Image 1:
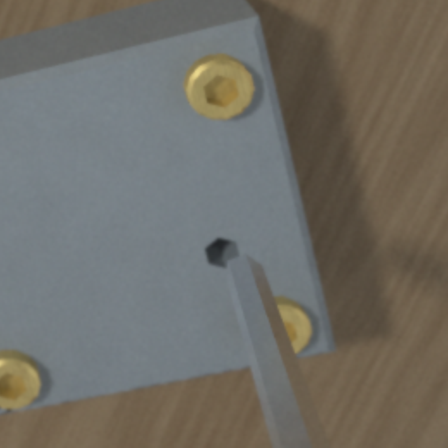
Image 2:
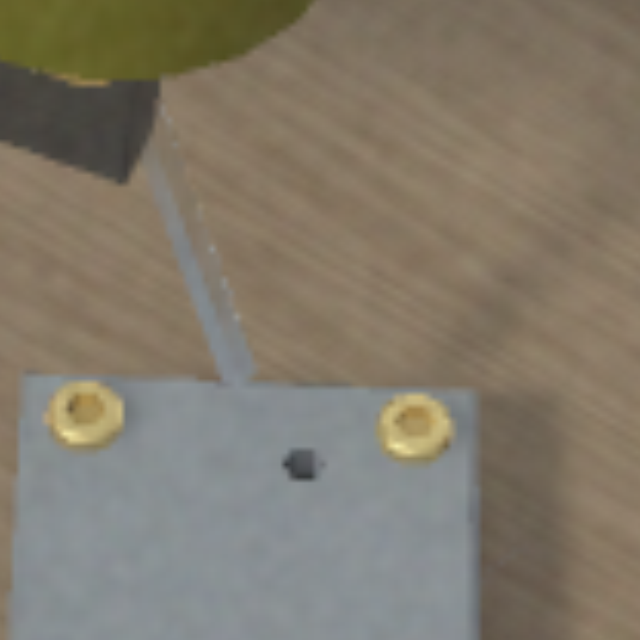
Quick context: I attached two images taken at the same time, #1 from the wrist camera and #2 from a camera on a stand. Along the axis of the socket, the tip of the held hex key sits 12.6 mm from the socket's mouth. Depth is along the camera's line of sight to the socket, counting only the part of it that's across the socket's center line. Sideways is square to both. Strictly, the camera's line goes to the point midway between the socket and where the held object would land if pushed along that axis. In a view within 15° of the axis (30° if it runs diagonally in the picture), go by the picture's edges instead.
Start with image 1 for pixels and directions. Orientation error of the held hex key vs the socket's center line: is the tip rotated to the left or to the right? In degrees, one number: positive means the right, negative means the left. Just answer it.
+2

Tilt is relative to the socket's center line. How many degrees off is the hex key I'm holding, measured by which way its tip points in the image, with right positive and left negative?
2°

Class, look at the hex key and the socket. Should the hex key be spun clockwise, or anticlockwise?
anticlockwise

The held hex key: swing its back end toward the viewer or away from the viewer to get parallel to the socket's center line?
Away

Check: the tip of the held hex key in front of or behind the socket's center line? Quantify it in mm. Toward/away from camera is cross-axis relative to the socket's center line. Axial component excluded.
In front, 6.0 mm

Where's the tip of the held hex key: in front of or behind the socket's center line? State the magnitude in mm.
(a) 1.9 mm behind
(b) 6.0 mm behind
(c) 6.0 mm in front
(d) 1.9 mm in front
c
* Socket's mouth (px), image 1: (222, 253)
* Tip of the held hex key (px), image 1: (243, 271)
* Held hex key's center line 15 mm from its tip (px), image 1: (267, 345)
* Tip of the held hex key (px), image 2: (238, 369)
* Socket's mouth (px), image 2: (304, 464)
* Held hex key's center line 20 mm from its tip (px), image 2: (189, 235)
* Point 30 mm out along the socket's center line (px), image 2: (325, 244)
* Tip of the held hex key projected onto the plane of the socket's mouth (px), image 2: (231, 458)
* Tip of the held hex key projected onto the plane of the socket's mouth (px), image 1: (212, 200)

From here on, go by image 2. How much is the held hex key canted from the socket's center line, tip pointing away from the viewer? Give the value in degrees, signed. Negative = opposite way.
+5

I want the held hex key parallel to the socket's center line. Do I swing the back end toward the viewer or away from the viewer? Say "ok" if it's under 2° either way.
Away

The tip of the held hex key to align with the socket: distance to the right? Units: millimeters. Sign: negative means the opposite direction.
+6.1
